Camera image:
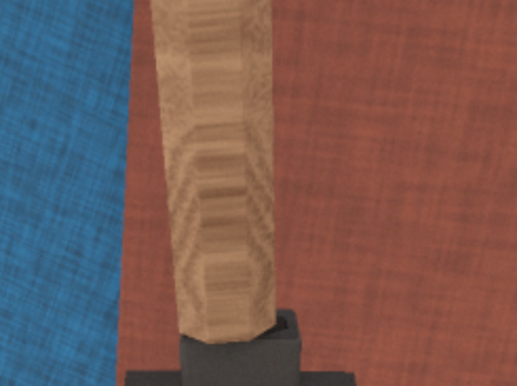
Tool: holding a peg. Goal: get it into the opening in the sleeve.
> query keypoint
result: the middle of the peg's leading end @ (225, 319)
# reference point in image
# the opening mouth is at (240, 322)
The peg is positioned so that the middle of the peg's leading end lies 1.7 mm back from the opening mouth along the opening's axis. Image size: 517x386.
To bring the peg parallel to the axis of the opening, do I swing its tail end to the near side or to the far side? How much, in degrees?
11° to the far side
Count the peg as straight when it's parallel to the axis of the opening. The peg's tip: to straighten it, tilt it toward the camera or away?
Toward, by 11°.
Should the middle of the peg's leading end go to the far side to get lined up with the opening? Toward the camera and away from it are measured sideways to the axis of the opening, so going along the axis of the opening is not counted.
Yes
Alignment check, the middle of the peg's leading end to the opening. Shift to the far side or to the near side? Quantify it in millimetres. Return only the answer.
4.4 mm to the far side
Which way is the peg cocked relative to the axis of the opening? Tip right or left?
Right
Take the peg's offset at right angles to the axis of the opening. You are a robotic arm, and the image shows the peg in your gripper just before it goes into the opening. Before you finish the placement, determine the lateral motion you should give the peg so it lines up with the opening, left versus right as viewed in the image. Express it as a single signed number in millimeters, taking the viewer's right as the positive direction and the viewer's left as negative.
+1.9 mm
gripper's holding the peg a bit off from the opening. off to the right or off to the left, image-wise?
to the left
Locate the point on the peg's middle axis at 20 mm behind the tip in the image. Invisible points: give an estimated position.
(217, 160)
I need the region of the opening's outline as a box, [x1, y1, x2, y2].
[193, 310, 287, 336]
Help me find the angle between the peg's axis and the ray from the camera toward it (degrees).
63
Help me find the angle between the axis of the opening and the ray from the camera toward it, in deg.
74
